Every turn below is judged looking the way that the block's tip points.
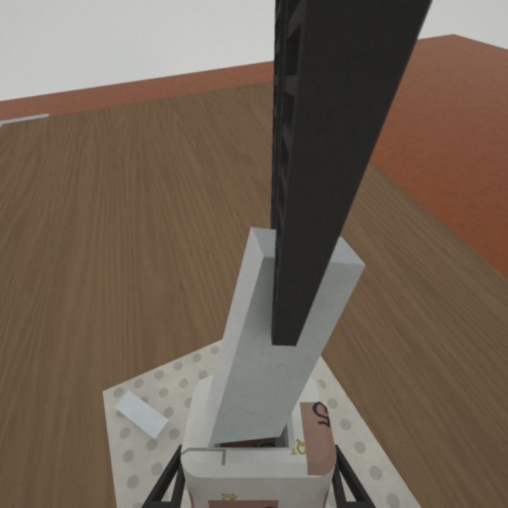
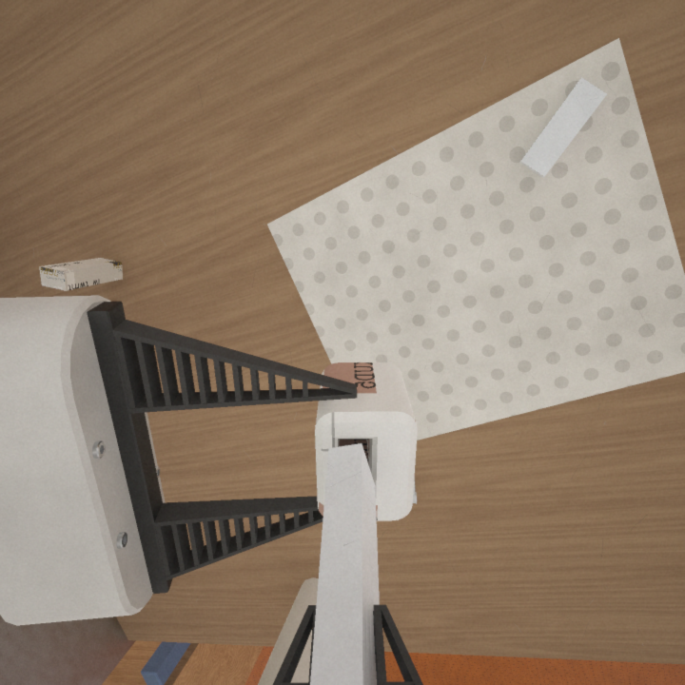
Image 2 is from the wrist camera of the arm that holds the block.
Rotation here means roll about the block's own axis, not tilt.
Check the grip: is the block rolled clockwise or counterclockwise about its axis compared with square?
counterclockwise
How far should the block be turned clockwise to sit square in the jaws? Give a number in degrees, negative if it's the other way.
14
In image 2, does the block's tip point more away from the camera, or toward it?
away
